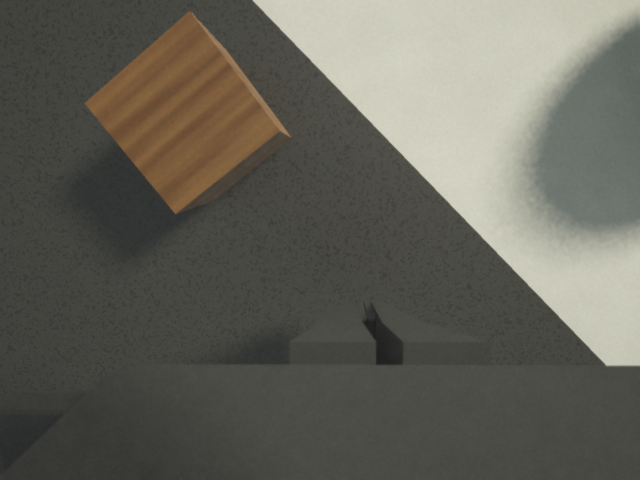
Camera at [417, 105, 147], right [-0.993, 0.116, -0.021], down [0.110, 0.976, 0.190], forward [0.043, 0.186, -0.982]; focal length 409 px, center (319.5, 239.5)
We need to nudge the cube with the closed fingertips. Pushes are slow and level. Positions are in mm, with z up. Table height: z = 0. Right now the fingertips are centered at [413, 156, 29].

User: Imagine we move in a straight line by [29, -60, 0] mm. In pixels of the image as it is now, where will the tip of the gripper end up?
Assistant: [239, 135]

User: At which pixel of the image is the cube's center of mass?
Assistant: [203, 123]

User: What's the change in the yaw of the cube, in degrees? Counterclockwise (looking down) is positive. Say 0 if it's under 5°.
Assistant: 24

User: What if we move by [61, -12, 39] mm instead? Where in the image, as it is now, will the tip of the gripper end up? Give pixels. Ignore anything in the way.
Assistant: [85, 375]

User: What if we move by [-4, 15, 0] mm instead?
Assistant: [378, 369]

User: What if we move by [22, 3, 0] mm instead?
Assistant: [292, 342]

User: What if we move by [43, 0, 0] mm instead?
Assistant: [224, 340]

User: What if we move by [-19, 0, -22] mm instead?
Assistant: [410, 295]

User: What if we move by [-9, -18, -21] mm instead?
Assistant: [379, 251]
